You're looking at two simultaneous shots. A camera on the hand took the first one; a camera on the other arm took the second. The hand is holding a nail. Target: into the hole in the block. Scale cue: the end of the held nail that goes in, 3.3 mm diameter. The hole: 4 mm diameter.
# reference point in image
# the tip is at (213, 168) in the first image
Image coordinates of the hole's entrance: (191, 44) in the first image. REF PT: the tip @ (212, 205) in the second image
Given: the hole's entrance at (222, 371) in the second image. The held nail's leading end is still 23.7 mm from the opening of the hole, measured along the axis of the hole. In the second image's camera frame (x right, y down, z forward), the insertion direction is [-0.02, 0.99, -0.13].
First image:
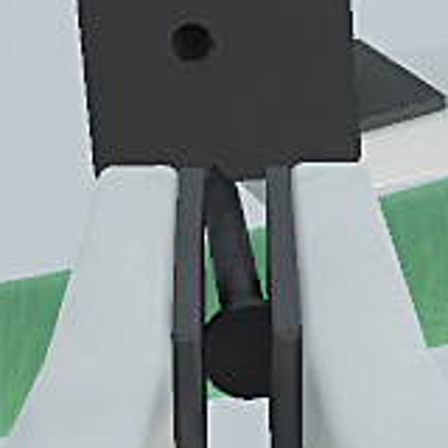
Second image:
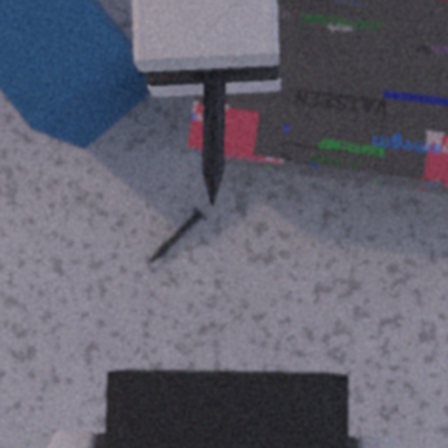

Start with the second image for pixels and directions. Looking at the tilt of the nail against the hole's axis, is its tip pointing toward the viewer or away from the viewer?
away

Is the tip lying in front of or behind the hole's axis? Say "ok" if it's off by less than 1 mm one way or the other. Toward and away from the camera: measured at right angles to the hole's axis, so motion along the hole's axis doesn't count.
in front

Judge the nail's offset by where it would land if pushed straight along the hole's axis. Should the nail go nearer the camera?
No

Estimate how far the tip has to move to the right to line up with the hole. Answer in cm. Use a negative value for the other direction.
0.19

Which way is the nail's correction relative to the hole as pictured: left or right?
Right

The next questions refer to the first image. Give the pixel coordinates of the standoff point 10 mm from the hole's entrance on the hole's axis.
(189, 85)

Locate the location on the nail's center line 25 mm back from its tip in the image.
(244, 317)

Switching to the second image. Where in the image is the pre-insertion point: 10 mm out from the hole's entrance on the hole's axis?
(223, 301)

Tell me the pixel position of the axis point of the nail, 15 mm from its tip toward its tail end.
(214, 102)

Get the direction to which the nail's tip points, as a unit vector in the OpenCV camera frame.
[-0.02, 1.00, -0.04]

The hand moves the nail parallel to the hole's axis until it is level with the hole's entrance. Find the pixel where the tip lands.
(209, 371)

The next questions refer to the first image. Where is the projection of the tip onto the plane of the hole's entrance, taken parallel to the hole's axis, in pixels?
(215, 60)
